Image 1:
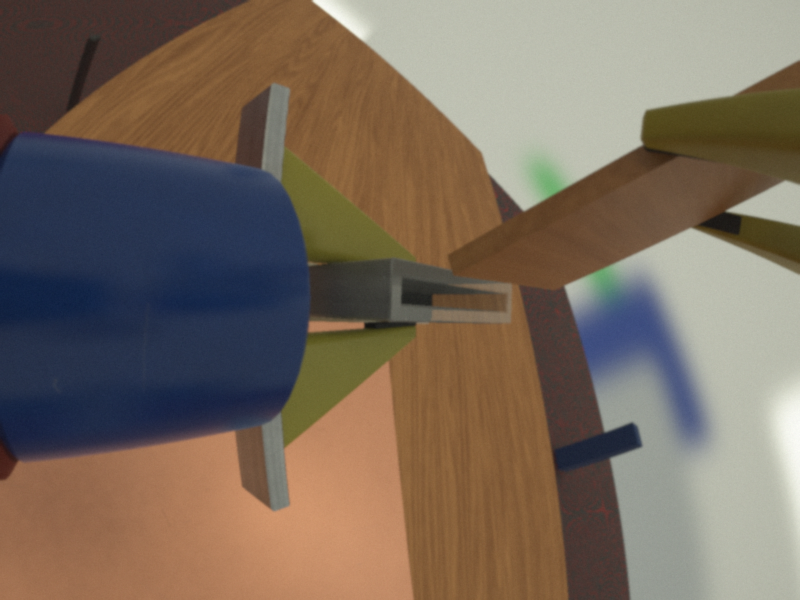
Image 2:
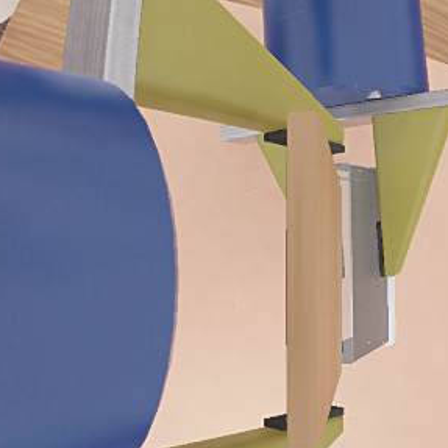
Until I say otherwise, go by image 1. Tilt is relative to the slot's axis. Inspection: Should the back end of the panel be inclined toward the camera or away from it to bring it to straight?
The back end should be inclined 4° away from the camera.
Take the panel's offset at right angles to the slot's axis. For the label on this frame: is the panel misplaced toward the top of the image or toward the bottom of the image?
Top
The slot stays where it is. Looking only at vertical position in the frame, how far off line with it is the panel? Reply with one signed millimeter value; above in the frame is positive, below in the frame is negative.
+6.5 mm
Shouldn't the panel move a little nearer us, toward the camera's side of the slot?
Yes
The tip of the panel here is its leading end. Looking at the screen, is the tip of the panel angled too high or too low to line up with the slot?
Too low
